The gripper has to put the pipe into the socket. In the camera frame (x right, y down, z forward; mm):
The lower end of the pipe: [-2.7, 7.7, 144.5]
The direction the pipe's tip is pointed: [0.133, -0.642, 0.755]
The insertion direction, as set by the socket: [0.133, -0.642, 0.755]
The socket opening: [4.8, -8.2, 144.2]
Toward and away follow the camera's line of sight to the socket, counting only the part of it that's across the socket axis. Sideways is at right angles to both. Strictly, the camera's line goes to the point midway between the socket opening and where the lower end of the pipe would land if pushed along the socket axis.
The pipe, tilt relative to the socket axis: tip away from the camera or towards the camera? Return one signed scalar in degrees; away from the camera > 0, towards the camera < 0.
0
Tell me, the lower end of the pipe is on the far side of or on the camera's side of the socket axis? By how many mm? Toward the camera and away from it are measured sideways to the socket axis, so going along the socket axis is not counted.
Far side, 13.0 mm
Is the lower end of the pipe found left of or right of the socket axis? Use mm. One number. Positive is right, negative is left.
-4.2
